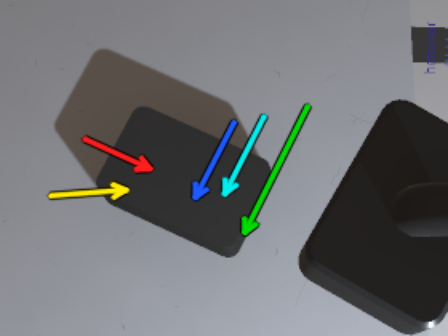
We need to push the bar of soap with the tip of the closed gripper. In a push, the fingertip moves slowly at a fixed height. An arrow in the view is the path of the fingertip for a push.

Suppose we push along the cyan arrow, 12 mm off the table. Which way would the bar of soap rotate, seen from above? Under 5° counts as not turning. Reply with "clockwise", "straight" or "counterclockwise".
clockwise
